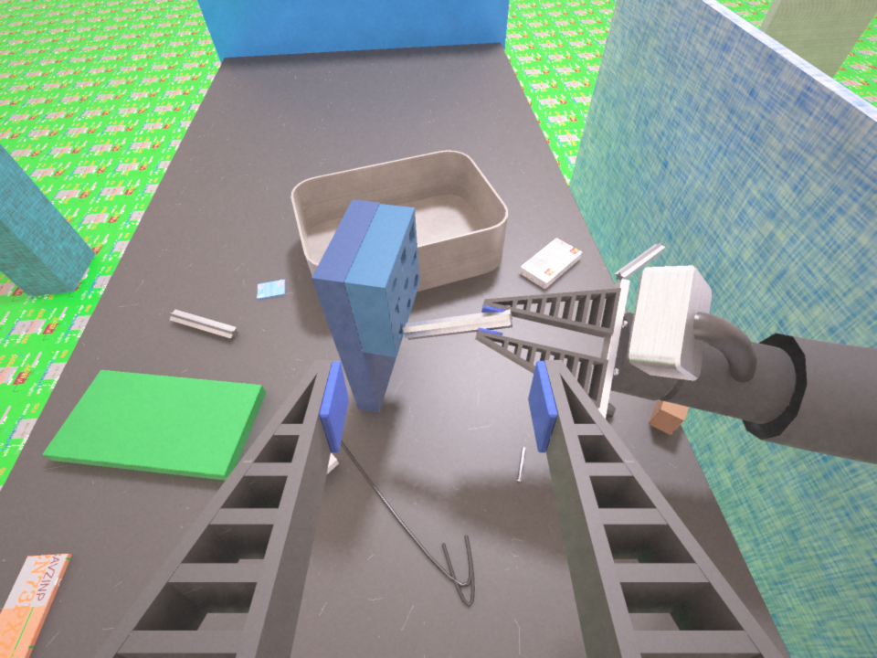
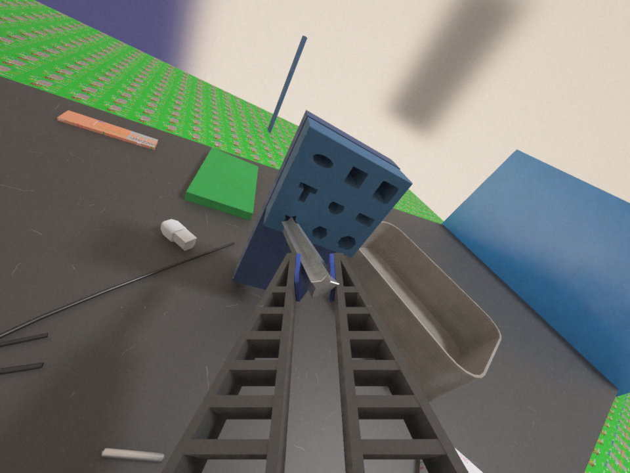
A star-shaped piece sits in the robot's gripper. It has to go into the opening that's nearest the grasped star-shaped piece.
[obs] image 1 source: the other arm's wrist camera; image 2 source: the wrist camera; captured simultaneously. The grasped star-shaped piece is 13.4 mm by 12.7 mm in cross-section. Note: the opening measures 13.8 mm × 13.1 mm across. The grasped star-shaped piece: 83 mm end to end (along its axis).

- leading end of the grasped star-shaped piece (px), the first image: [405, 332]
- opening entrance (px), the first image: [400, 330]
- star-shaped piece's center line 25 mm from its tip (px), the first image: [435, 328]
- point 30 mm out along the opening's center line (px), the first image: [438, 336]
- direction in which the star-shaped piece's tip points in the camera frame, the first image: [-0.93, 0.12, 0.34]
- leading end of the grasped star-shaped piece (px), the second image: [289, 225]
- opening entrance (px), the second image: [290, 221]
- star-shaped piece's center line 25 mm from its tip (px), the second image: [296, 237]
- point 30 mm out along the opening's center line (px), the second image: [289, 246]
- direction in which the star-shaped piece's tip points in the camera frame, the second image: [-0.28, -0.37, 0.89]
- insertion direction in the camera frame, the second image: [-0.07, -0.61, 0.79]
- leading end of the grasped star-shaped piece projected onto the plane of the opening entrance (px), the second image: [289, 222]
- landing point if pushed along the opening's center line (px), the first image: [401, 331]
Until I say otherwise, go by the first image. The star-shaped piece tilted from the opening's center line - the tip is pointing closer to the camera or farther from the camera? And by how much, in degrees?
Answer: 13.4° farther
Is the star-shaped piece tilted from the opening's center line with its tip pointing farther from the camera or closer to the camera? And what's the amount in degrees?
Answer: 13.4° farther
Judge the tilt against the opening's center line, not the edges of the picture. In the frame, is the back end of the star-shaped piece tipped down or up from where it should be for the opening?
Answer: up
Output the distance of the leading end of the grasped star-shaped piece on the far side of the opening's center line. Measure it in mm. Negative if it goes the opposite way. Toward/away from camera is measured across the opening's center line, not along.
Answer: 0.9
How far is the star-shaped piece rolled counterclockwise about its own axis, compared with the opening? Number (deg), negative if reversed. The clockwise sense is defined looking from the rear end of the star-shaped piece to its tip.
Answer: 28.2
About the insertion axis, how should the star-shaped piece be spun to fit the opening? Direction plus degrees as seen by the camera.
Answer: CW 28.2°
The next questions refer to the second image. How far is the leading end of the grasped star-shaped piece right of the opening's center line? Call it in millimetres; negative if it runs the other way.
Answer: -0.4
